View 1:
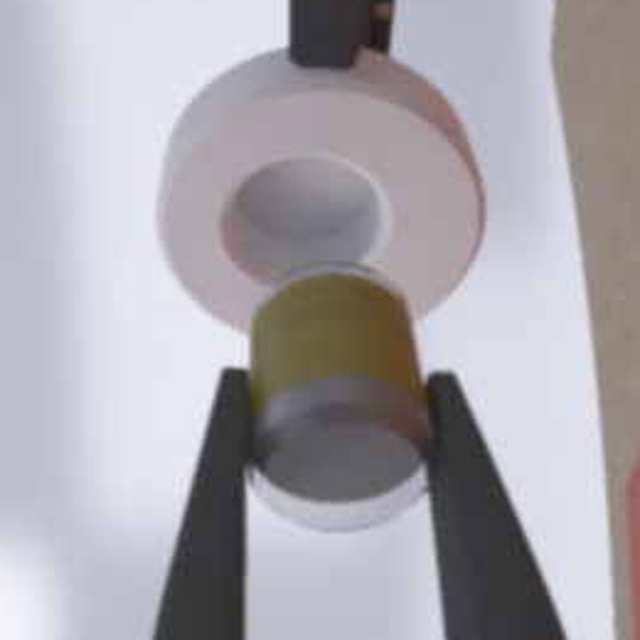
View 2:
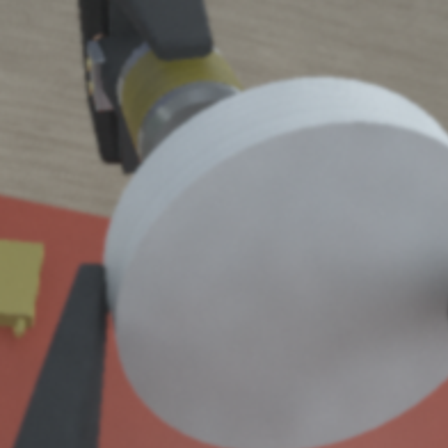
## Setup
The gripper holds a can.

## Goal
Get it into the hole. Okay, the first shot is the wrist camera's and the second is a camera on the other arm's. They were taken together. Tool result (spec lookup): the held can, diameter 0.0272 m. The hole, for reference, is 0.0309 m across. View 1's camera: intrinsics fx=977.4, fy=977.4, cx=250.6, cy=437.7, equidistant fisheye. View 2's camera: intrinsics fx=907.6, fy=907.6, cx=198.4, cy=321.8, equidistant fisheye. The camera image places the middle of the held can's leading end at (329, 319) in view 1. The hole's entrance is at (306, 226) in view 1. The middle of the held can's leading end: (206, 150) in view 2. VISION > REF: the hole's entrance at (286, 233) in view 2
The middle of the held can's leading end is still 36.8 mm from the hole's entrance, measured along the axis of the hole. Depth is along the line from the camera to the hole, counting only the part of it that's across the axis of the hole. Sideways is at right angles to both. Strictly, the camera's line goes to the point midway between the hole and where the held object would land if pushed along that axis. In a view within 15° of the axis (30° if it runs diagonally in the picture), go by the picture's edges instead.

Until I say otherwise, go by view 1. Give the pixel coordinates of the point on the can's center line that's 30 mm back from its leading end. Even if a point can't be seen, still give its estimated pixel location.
(341, 449)

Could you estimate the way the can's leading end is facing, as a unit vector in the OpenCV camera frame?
[0.00, -0.72, 0.69]

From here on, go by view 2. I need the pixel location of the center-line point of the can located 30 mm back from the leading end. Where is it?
(177, 92)

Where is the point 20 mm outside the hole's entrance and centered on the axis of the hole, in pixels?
(257, 177)

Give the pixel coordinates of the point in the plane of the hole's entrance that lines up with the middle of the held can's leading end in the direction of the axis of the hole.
(249, 249)

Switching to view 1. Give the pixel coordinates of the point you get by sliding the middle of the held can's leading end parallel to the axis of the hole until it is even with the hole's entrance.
(319, 198)

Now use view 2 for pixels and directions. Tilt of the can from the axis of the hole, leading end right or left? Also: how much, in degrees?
Right, 1°

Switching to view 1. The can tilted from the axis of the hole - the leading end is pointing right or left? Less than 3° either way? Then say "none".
none
